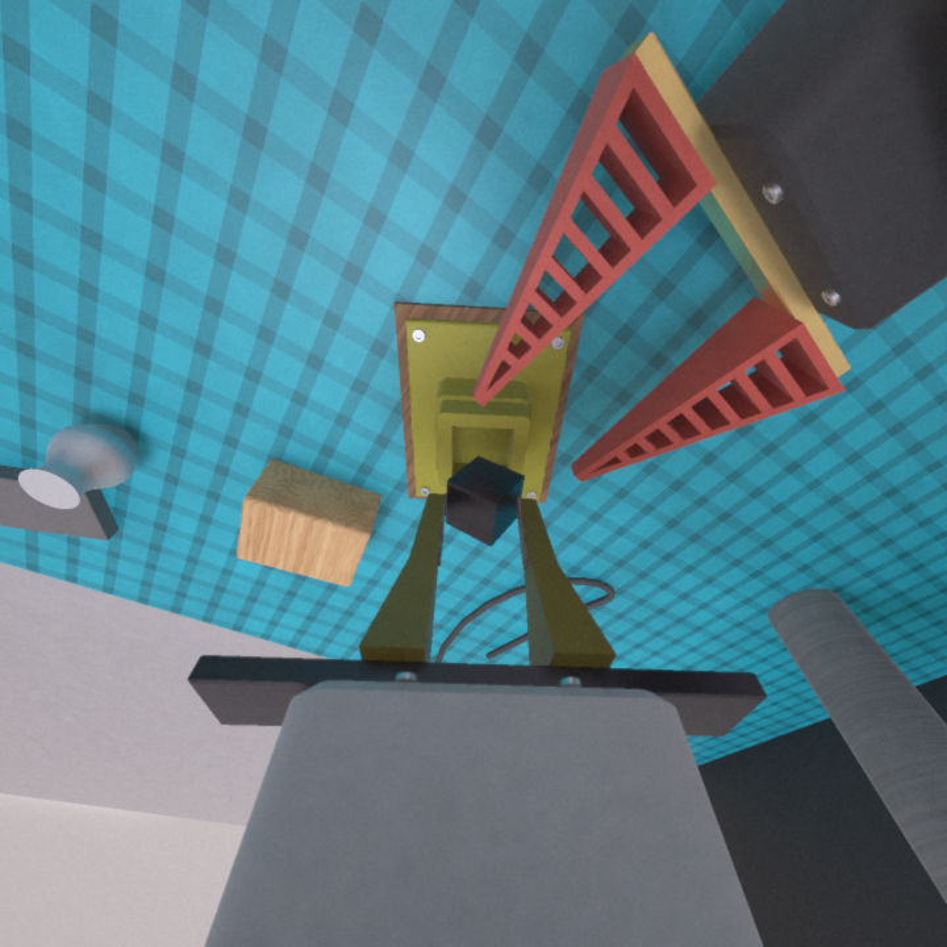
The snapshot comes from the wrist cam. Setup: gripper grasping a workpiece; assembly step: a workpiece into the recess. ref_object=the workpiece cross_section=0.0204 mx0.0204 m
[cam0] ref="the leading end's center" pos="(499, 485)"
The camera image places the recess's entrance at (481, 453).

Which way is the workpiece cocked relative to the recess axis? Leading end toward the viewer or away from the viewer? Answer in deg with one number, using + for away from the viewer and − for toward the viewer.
4
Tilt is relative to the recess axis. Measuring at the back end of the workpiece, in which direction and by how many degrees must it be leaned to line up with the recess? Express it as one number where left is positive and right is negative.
-33°
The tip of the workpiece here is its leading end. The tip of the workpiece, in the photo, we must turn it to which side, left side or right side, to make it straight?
left
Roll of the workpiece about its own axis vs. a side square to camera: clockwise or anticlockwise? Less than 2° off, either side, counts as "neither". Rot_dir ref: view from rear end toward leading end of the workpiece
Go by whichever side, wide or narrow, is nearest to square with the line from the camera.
anticlockwise
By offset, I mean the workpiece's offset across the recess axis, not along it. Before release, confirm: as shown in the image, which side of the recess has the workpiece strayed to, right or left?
Right
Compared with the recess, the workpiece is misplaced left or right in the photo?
Right
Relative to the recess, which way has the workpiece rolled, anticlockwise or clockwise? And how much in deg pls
1° clockwise
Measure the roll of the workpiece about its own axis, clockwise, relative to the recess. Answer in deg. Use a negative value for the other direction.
1
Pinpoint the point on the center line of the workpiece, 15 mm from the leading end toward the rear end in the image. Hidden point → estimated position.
(478, 505)
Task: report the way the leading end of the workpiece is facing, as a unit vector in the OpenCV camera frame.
[0.54, -0.49, 0.68]
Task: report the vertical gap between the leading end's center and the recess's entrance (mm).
23.2
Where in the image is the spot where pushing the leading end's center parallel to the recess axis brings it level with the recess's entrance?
(497, 453)
